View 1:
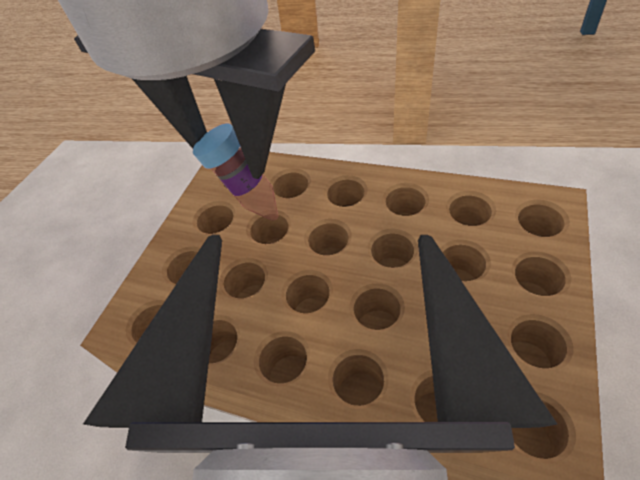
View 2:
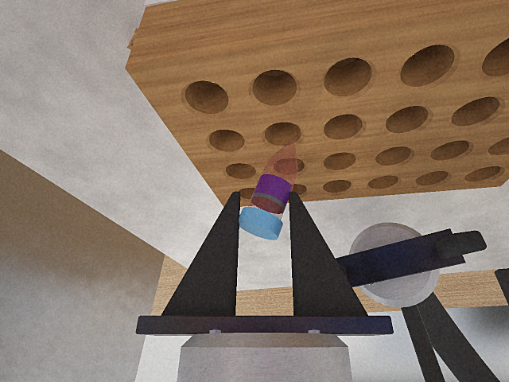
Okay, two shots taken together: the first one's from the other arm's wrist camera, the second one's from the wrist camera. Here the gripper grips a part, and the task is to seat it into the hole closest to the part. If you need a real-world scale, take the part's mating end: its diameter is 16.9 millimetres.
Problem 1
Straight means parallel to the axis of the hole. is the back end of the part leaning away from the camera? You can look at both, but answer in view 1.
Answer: yes
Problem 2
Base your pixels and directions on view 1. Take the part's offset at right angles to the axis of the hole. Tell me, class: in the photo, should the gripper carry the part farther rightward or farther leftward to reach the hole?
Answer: It should carry it farther leftward.
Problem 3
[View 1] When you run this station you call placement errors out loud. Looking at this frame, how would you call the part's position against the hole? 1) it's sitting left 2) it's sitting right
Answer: 2
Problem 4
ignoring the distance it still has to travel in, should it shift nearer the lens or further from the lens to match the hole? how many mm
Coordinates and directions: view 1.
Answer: further from the lens, 2 mm
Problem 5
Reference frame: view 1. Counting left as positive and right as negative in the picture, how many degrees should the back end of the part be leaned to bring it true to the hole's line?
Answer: -17.2°
